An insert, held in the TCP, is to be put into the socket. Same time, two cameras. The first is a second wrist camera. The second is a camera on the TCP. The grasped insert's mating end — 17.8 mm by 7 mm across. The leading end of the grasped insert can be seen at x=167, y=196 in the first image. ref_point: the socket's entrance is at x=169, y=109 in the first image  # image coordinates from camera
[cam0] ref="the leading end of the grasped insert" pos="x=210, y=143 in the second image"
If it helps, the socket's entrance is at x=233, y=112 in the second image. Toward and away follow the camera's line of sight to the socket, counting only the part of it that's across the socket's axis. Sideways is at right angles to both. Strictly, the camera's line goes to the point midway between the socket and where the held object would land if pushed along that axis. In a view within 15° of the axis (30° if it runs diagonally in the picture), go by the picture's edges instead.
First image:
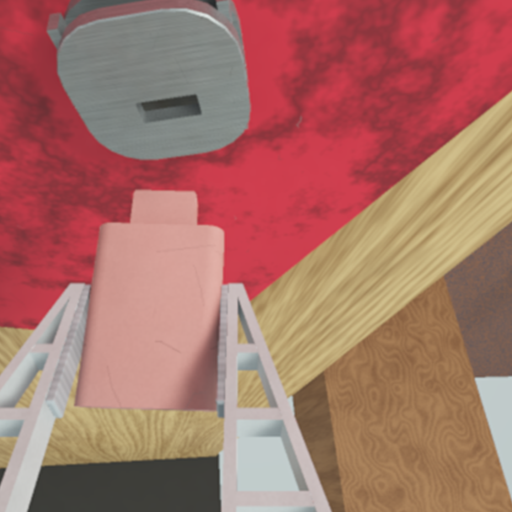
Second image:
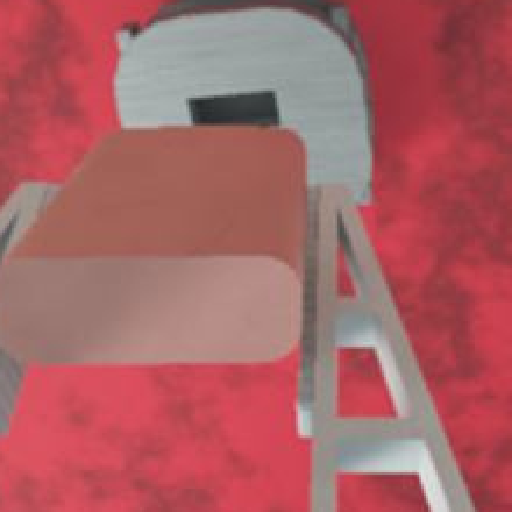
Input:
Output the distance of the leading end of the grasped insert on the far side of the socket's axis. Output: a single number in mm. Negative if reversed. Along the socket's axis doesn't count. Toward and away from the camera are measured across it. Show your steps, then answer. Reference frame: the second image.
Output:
The second image: tip at x=210, y=143, socket at x=233, y=112
The first image: tip at x=167, y=196, socket at x=169, y=109
Let g be the gap along the axis, d the offset away from the second image's camera, and s the offset to the right in the second image
s ≈ -1.6 mm
In the second image it looks 6.8 mm out along the axis: 0.45 g + 0.89 d + 0.01 s = 6.8
In the first image it looks 24.4 mm out along the axis: 0.69 g - 0.69 d - 0.21 s = 24.4
Solving: g = 28.3 mm, d = -6.6 mm
Answer: -6.6

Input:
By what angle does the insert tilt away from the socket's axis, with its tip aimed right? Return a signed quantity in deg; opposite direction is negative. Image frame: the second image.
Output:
-1

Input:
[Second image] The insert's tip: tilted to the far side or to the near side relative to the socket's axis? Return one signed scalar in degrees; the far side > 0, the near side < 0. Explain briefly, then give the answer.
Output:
Tip at x=210, y=143
50 mm back along its center line: x=162, y=271
If it were straight, that would be at x=129, y=318
The difference has a component of 52.2 px to the near side
At about 6.35 px/mm, that's 52.2 / 6.35 = 8.2 mm
Its tail end leans asin(8.2 / 50) = 9° that way, so its tip points to the far side
Answer: 9

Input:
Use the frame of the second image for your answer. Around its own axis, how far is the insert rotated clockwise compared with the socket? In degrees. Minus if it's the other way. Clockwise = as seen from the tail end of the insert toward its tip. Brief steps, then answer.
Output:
Across its tip, its midline runs from x=163, y=143 to x=258, y=143
Matched to the socket, that would run from x=163, y=149 to x=257, y=137
So it's rolled about 7° clockwise
Answer: 7
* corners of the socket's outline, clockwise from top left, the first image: x=135, y=103, x=196, y=94, x=202, y=114, x=143, y=123
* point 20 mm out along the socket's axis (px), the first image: x=168, y=159
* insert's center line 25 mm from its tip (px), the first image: x=159, y=276
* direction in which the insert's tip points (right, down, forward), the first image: [0.03, -0.94, 0.34]
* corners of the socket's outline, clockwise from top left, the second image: x=186, y=98, x=275, y=90, x=281, y=126, x=194, y=134
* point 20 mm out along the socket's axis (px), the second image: x=214, y=155
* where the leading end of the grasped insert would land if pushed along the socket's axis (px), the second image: x=238, y=83
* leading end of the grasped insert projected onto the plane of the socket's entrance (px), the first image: x=167, y=125
